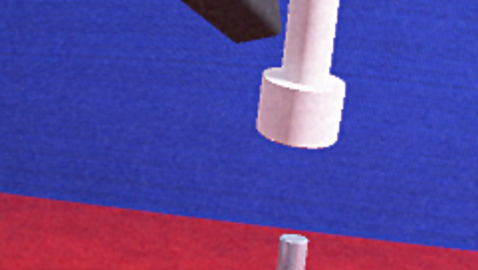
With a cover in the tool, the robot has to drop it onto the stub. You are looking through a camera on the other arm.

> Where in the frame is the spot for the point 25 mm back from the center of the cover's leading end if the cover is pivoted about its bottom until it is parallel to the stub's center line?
(304, 11)
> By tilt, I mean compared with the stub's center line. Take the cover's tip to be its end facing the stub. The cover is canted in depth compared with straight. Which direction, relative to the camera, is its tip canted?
Away from the camera
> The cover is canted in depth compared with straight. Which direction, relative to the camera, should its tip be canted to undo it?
Toward the camera
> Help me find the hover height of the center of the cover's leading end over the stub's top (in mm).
23 mm
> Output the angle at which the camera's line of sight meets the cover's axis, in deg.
70°
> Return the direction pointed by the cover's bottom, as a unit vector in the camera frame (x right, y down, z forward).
[-0.03, 0.89, 0.45]
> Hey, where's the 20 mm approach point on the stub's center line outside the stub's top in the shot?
(303, 146)
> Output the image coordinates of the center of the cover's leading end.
(296, 132)
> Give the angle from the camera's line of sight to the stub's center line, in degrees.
75°
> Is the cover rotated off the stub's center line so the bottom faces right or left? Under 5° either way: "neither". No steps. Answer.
neither
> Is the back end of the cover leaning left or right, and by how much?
Right, 4°
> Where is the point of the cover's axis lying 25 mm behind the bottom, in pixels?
(312, 13)
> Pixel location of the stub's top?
(294, 237)
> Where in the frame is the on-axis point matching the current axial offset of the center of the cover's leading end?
(305, 132)
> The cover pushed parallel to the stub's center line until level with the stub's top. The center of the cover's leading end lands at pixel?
(285, 239)
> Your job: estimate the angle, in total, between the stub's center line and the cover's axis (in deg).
15°
